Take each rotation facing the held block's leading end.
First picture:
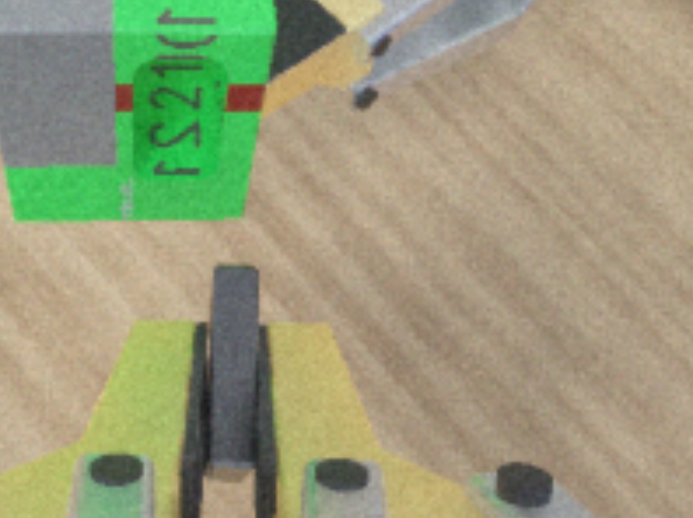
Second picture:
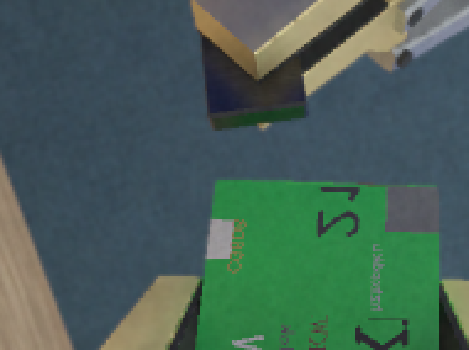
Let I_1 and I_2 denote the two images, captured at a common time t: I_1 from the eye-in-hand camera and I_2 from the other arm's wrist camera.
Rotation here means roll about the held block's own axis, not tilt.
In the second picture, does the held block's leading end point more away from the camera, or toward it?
Toward
